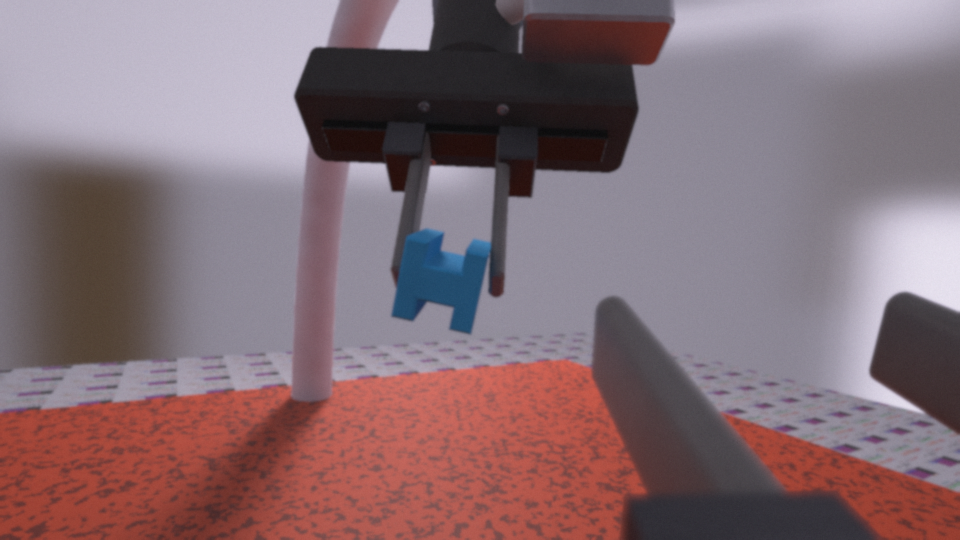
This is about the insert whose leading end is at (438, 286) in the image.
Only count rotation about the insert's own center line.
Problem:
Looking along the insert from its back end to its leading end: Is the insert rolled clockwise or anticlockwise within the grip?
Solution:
Anticlockwise
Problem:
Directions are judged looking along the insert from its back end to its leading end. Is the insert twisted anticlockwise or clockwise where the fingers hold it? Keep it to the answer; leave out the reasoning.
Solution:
Anticlockwise
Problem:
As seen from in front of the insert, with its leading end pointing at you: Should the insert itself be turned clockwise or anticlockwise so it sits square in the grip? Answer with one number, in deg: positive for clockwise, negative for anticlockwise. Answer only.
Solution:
-10
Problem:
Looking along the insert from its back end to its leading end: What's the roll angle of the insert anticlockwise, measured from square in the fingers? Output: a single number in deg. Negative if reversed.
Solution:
+10
